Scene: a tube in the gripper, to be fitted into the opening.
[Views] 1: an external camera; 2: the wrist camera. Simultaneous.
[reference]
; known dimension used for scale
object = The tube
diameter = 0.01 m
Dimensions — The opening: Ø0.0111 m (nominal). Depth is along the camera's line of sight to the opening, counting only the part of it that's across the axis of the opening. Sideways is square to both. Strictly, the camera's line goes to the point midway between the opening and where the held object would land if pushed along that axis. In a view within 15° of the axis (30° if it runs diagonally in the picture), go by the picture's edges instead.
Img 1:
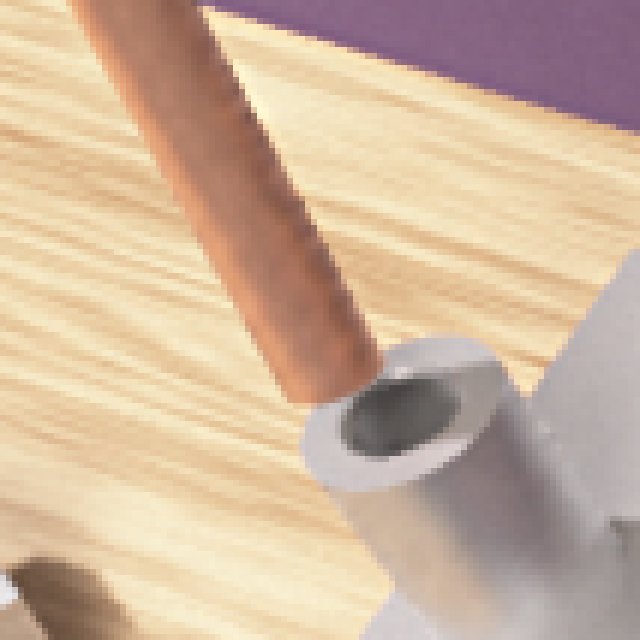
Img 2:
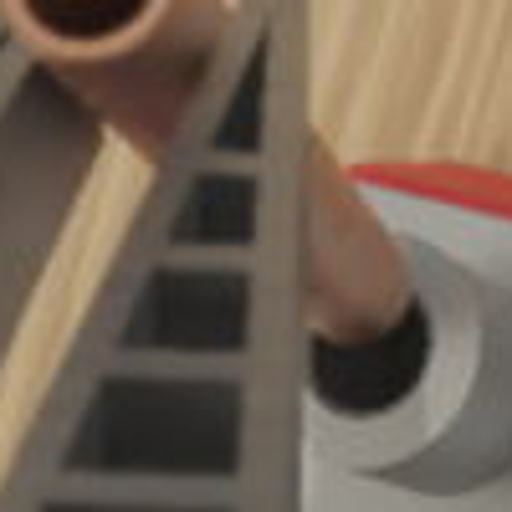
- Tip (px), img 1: (334, 376)
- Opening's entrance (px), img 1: (402, 411)
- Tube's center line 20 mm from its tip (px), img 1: (238, 198)
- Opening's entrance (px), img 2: (366, 346)
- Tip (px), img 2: (355, 286)
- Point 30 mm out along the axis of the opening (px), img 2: (252, 294)
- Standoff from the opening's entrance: 5.1 mm
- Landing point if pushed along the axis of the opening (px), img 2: (372, 295)
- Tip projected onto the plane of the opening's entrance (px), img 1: (361, 413)
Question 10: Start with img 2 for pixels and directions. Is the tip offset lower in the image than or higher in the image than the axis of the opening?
Higher
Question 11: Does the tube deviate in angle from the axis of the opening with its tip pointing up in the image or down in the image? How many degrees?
4° down
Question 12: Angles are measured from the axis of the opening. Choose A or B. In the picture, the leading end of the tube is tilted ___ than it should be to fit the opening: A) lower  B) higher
A
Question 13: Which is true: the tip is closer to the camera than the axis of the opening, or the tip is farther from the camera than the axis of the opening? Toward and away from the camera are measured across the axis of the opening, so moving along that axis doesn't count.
Farther
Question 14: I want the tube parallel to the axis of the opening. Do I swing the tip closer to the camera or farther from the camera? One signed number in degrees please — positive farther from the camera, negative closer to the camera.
-9
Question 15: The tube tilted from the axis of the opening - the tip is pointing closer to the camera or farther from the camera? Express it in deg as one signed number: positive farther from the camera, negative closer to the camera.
9
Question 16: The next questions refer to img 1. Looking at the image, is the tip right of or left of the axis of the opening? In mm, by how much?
3.2 mm left
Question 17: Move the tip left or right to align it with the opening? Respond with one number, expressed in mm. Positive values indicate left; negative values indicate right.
-3.2
